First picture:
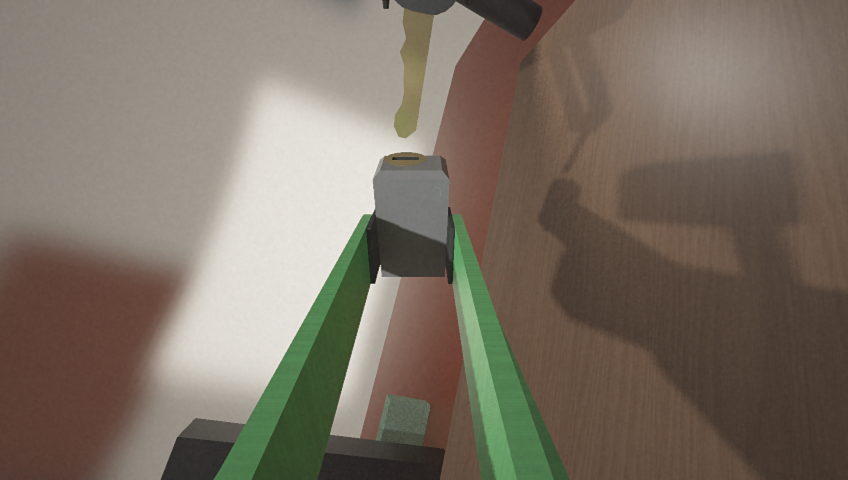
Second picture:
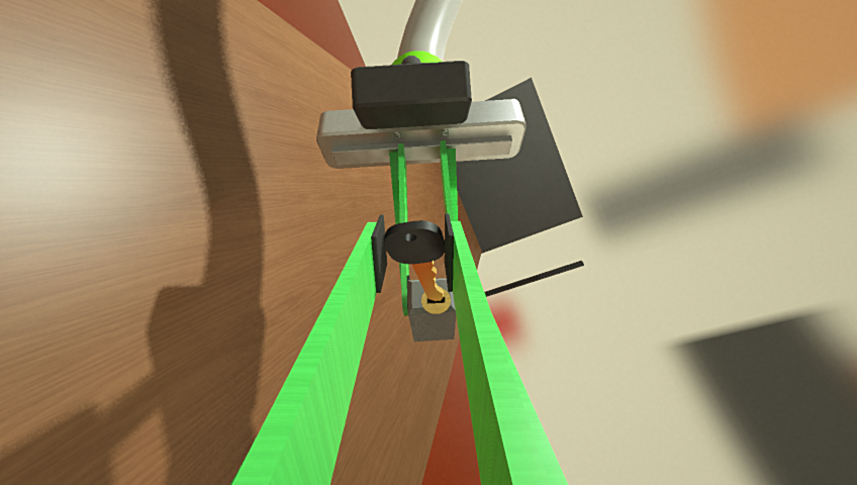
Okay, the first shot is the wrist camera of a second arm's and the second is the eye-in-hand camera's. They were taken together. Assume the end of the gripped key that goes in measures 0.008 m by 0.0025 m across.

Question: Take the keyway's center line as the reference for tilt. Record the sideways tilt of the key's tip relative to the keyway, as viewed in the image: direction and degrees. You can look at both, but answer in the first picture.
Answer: Left, 10°
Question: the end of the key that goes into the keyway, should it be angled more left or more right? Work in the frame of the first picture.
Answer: right
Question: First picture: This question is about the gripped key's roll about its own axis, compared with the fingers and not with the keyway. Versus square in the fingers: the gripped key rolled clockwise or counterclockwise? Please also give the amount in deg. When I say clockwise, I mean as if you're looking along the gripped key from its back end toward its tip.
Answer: 0°
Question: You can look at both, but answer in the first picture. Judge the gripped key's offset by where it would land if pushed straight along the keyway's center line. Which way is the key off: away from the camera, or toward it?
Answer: away
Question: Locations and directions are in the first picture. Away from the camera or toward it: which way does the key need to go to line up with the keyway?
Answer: toward
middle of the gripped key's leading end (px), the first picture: (402, 136)
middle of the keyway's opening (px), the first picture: (405, 158)
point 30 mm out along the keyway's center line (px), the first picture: (401, 51)
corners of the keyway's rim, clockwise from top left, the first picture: (392, 157), (418, 157), (418, 160), (391, 160)
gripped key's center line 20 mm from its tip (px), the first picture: (411, 66)
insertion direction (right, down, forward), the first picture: [0.00, 0.84, 0.54]
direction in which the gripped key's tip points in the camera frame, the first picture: [-0.17, 0.83, 0.54]
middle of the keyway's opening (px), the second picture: (436, 300)
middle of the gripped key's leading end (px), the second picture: (437, 298)
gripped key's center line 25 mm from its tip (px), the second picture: (426, 270)
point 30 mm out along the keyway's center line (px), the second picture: (434, 266)
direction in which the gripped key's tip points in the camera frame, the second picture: [0.21, 0.58, 0.79]
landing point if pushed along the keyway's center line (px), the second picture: (438, 304)
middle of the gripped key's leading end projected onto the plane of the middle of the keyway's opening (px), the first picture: (403, 156)
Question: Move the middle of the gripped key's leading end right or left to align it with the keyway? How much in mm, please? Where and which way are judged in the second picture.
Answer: 0.9 mm left
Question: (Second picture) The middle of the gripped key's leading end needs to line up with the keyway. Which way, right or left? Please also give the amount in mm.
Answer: 0.9 mm left
